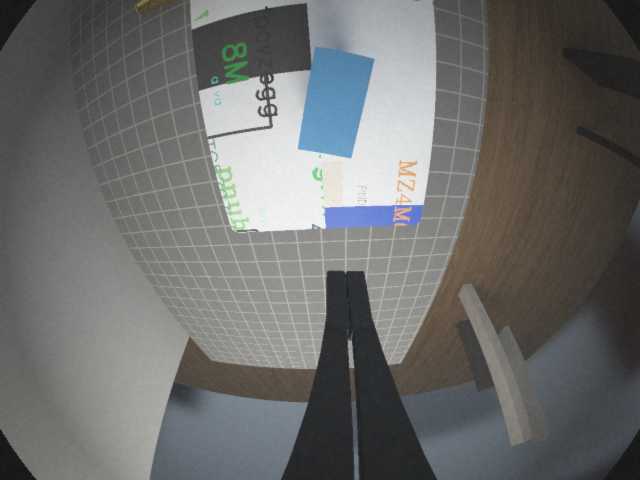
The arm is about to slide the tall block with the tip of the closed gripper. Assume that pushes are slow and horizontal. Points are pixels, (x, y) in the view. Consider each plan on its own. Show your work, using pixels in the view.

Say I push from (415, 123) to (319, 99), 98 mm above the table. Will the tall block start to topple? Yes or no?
Center of mass: (331, 100)
The push is 98 mm up, and the edge of the base is 17 mm past the center of mass.
Tipping takes table friction over about 0.2, and most tables have more.
Answer: Yes

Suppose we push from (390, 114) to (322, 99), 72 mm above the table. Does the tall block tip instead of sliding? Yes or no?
Center of mass: (331, 100)
The push is 72 mm up, and the edge of the base is 17 mm past the center of mass.
Tipping takes table friction over about 0.2, and most tables have more.
Answer: Yes
